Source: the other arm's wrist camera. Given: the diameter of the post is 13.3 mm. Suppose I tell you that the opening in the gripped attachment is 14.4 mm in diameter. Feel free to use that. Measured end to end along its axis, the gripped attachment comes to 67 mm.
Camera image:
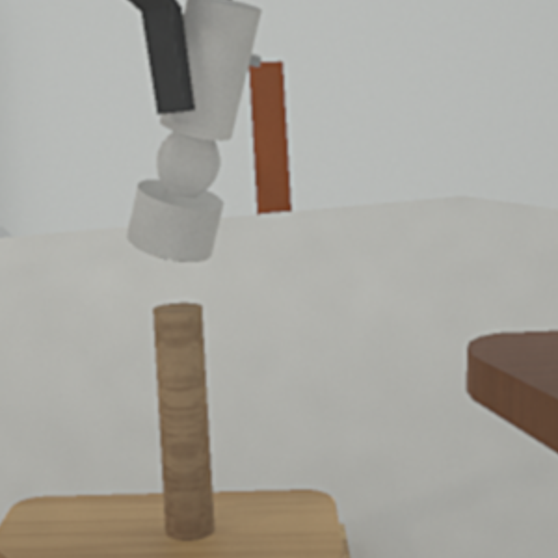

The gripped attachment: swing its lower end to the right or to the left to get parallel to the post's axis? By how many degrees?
Right, 15.5°
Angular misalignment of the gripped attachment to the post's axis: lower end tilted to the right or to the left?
Left
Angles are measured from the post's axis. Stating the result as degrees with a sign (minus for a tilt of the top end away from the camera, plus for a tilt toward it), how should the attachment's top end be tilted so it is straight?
-11.5°
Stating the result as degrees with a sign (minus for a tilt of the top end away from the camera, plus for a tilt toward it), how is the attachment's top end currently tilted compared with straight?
+11.5°
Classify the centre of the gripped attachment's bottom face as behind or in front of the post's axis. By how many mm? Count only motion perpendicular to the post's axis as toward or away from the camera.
Can't tell exactly from this view: somewhere between 2.0 mm in front and 9.0 mm behind. A closer look or another angle would help.
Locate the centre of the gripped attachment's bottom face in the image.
(169, 245)
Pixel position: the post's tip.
(177, 307)
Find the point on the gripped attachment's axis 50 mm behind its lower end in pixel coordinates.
(210, 66)
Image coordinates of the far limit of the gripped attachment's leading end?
(170, 231)
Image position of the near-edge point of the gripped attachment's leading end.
(167, 260)
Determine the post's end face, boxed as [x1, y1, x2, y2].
[152, 302, 202, 313]
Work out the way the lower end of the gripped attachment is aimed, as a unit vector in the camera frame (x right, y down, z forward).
[-0.22, 0.96, 0.17]
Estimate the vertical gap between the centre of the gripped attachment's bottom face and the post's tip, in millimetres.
16.5 mm
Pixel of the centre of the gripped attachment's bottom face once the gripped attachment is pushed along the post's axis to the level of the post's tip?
(172, 306)
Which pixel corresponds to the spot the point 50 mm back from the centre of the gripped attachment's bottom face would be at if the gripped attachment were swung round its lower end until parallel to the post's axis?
(158, 59)
